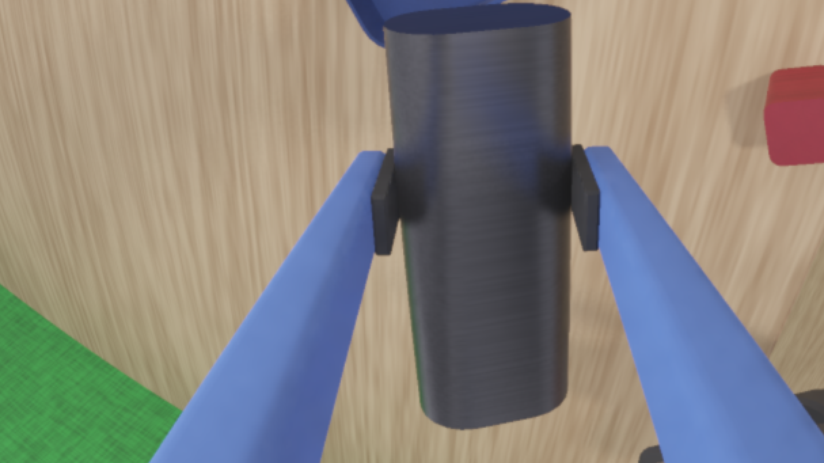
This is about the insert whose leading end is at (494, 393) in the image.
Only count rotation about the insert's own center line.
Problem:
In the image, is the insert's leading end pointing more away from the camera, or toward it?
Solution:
Away

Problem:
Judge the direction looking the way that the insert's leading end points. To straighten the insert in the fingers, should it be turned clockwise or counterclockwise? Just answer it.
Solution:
Clockwise
